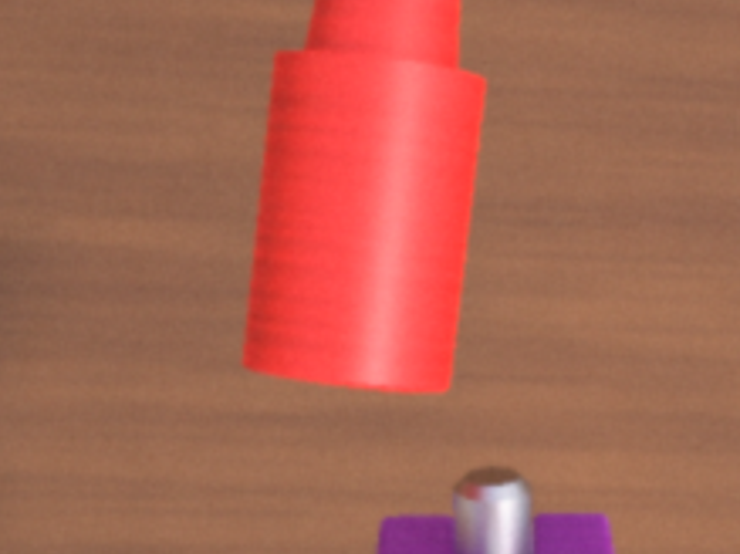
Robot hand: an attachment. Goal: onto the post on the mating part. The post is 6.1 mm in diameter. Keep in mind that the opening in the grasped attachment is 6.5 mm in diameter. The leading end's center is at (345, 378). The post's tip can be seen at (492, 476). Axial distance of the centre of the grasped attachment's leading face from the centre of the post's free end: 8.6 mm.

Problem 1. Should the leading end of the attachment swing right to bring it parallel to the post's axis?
yes
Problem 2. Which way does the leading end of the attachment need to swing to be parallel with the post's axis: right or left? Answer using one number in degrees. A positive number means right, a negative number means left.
9
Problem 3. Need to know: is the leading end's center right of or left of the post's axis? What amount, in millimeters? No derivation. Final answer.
11 mm left
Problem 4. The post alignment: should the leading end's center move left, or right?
right
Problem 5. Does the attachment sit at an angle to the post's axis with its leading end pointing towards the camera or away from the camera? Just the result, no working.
towards
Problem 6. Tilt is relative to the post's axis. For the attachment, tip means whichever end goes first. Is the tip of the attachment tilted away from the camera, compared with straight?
No
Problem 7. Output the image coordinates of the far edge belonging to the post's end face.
(491, 466)
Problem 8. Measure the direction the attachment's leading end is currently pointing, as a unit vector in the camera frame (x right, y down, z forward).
[-0.12, 0.99, 0.12]
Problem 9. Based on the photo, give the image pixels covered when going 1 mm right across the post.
13.1
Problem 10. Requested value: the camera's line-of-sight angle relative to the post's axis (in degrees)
69
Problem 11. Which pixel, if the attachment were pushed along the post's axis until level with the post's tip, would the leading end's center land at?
(351, 487)
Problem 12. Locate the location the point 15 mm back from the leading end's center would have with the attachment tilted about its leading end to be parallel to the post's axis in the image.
(335, 176)
